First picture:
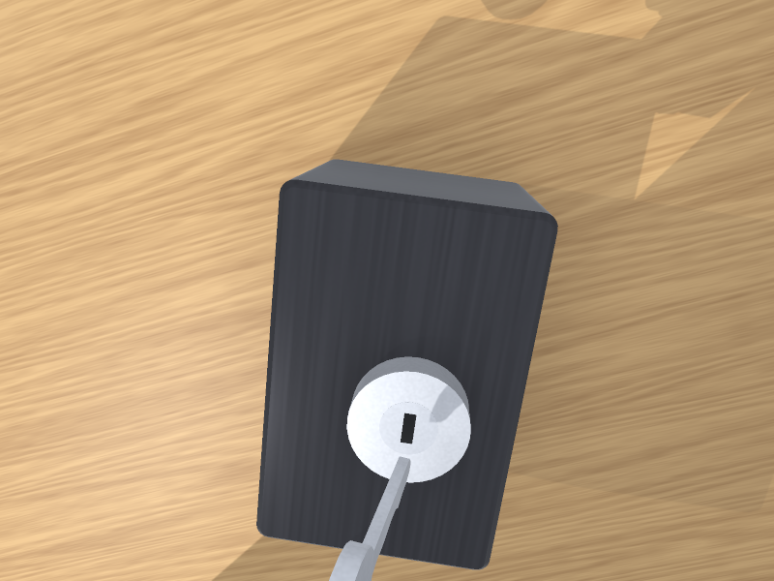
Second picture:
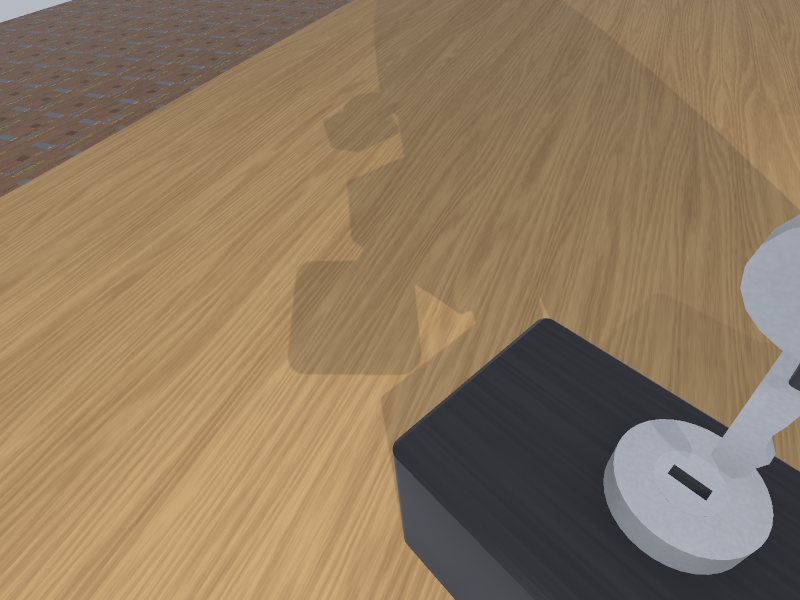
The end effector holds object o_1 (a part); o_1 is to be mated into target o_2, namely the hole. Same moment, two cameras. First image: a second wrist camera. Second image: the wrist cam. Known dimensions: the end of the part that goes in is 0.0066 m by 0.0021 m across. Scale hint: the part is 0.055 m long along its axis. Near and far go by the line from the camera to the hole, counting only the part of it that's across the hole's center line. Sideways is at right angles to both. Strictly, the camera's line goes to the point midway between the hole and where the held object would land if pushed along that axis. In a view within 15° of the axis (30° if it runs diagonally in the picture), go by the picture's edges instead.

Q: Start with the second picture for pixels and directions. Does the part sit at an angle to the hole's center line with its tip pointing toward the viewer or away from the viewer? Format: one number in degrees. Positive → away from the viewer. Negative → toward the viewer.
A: 8.7

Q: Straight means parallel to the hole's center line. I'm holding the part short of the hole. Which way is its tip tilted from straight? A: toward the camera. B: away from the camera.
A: B

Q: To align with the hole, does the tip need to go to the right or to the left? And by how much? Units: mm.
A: left, 3 mm

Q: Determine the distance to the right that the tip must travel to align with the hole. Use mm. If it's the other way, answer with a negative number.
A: -3

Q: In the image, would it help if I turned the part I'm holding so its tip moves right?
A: No

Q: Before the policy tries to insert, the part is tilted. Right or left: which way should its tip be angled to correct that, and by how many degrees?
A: Left, 1.7 degrees
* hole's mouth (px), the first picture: [408, 428]
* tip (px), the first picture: [405, 465]
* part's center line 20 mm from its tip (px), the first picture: [382, 522]
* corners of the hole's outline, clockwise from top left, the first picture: [404, 412], [416, 414], [412, 444], [400, 442]
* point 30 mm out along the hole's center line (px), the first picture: [399, 517]
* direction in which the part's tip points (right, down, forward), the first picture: [0.22, -0.22, 0.95]
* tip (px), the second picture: [728, 470]
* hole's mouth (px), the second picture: [689, 482]
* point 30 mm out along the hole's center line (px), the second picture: [768, 388]
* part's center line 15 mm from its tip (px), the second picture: [761, 430]
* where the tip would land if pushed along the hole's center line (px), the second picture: [707, 493]
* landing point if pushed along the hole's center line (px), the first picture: [407, 441]
